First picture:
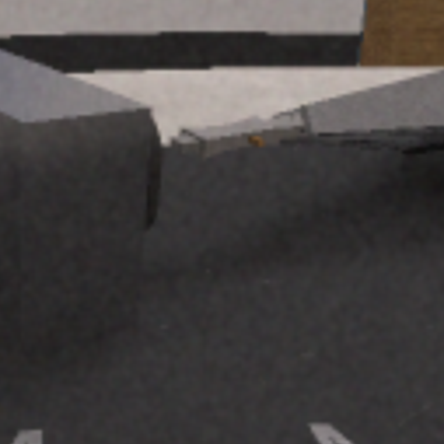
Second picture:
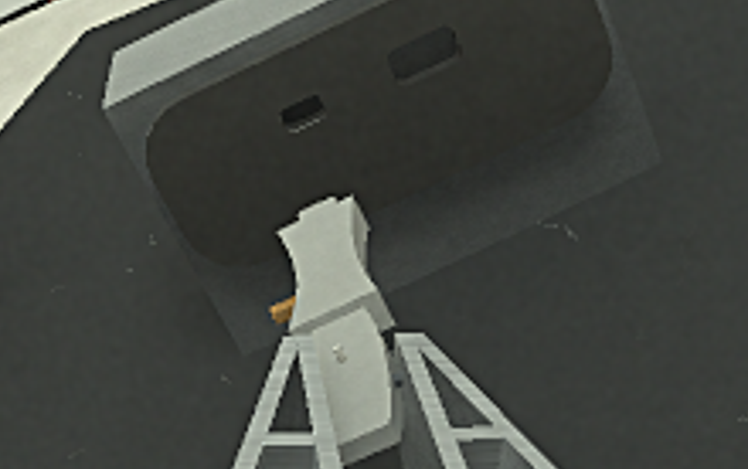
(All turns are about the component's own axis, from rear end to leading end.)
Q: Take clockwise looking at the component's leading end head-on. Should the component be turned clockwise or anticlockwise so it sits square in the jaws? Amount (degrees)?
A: anticlockwise, 28°
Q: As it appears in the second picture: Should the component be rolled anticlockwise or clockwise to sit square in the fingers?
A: clockwise
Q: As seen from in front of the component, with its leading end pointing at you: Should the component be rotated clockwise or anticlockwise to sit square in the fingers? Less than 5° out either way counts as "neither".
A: anticlockwise
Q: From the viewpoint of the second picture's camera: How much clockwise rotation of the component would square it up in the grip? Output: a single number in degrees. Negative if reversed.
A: +28
